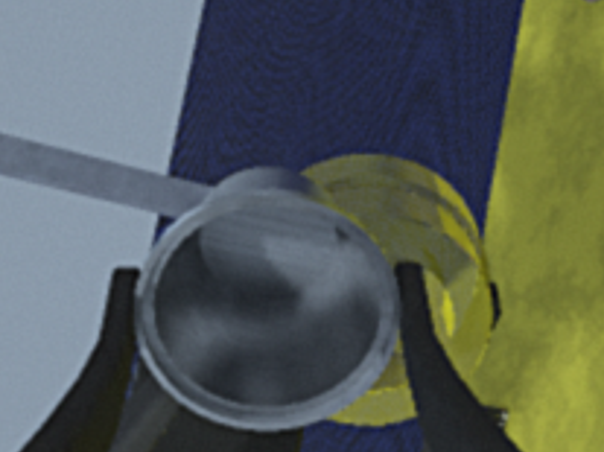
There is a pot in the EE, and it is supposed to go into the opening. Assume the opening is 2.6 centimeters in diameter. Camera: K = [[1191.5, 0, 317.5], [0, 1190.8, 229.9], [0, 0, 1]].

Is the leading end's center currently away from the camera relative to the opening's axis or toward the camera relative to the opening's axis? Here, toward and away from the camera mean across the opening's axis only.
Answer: toward

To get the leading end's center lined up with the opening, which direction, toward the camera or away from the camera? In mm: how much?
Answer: 17.4 mm away

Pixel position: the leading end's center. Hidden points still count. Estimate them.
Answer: (268, 236)

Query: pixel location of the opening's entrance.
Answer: (373, 324)

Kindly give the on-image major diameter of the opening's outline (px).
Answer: 160

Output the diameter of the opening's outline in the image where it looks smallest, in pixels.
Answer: 139

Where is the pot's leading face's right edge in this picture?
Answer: (342, 229)

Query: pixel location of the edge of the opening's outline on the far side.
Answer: (378, 392)

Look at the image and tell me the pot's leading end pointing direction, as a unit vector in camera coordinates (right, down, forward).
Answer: [-0.04, -0.41, 0.91]

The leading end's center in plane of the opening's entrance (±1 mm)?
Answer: yes

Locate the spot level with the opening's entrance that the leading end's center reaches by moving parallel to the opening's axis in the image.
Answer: (268, 235)

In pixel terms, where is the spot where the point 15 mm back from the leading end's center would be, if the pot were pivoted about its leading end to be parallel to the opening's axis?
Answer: (268, 279)
